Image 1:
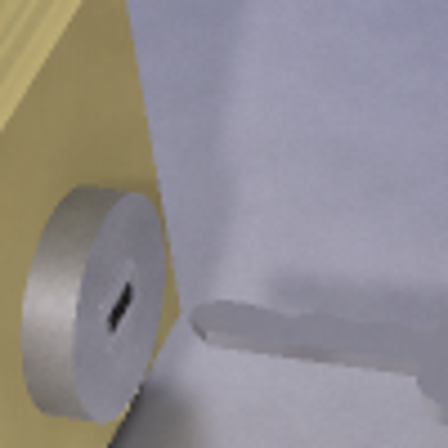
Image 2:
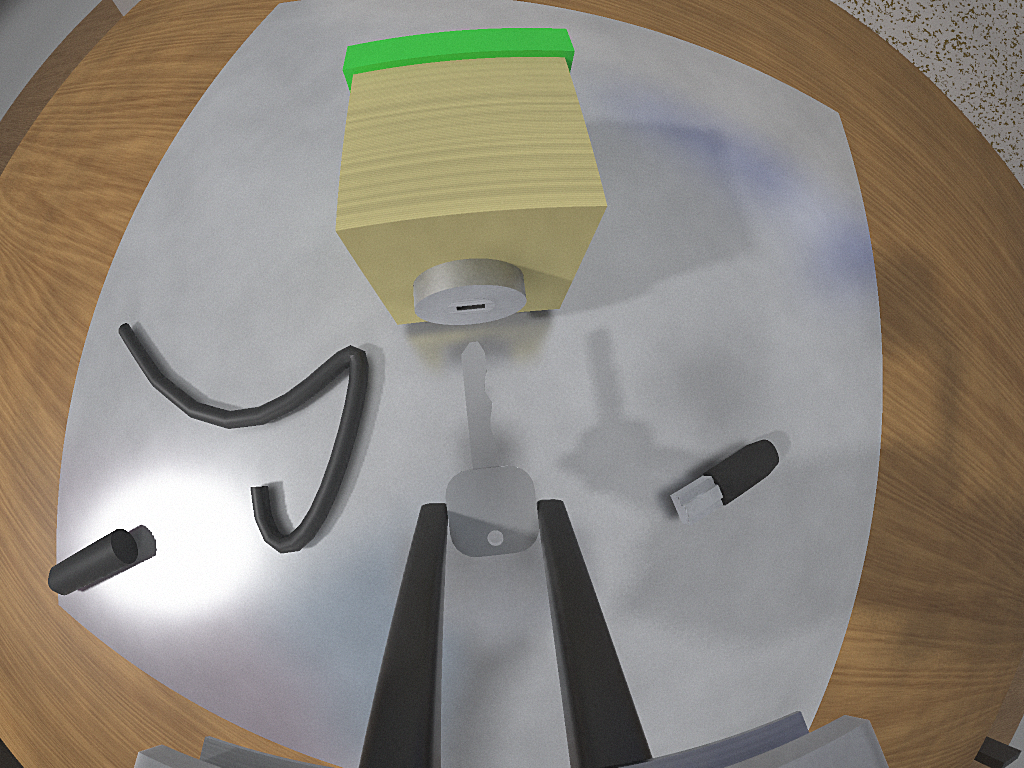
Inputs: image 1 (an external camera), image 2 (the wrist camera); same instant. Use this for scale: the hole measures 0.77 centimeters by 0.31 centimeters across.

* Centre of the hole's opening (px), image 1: (120,307)
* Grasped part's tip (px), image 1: (194,317)
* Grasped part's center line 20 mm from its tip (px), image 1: (340,338)
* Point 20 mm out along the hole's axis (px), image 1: (265,329)
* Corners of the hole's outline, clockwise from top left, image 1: (129,279), (132,297), (111,336), (107,318)
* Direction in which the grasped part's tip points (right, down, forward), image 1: [-0.98, -0.13, 0.18]
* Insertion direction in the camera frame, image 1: [-0.98, -0.13, 0.18]
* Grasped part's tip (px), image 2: (474,343)
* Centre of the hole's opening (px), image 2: (470,307)
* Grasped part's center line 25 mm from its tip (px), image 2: (484,438)
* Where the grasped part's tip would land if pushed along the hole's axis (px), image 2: (470,306)
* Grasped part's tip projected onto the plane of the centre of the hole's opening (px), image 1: (120,306)
